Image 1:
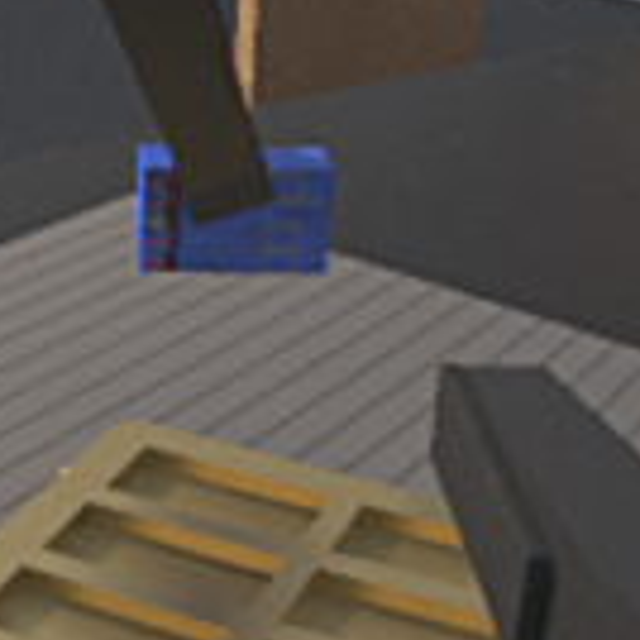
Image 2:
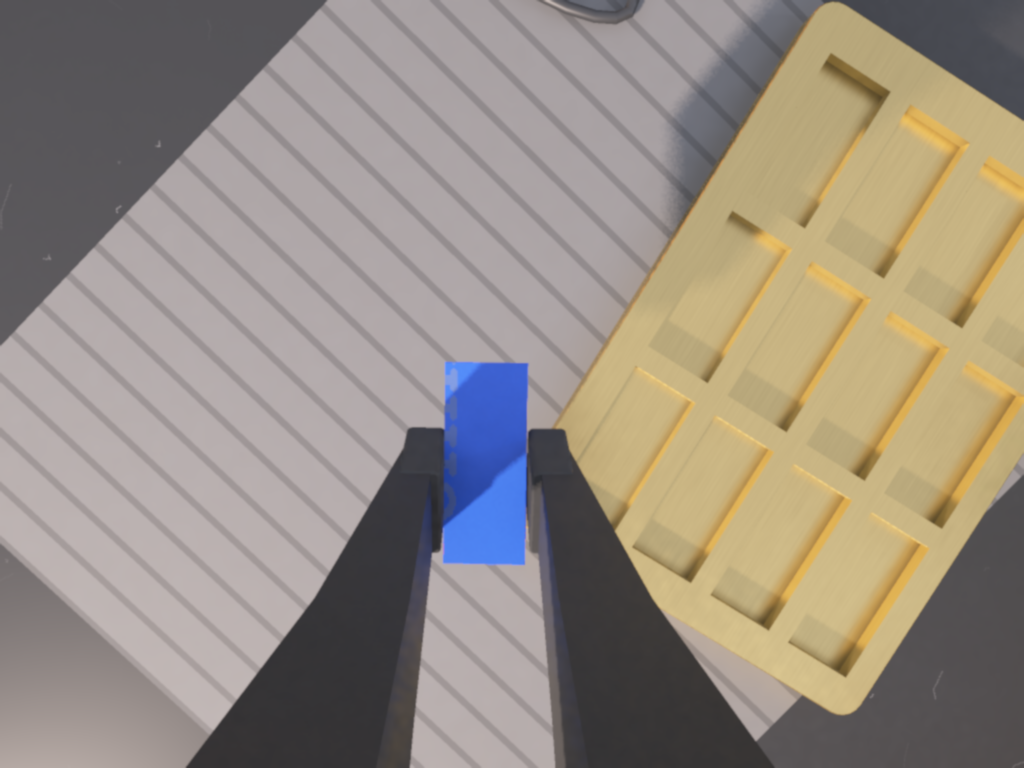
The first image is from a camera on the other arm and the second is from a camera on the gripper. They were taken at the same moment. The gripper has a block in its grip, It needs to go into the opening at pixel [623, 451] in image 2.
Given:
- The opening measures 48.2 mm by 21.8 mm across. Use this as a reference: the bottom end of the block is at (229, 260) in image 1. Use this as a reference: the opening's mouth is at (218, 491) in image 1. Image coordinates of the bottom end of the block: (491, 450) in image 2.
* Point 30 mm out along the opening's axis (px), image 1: (225, 375)
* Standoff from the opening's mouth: 40.4 mm
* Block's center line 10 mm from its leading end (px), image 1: (231, 221)
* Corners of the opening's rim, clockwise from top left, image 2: (635, 365), (695, 403), (612, 535), (552, 499)
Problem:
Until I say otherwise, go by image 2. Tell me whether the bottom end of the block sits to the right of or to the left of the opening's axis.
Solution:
Left
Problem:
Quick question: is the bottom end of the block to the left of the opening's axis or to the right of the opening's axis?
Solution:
Left
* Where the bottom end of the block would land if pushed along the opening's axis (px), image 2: (492, 432)
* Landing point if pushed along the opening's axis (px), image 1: (221, 407)
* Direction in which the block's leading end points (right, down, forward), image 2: [0.03, -0.03, 1.00]
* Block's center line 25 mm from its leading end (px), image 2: (485, 463)
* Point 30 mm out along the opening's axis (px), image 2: (641, 466)
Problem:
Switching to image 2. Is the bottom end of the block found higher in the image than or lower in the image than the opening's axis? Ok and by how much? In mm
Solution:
Higher, 5.9 mm
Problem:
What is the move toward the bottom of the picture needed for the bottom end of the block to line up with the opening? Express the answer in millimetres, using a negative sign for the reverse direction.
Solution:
5.9
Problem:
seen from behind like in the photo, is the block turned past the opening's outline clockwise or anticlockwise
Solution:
anticlockwise
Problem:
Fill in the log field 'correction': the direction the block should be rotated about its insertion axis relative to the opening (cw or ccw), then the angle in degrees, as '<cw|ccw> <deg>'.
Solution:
cw 31
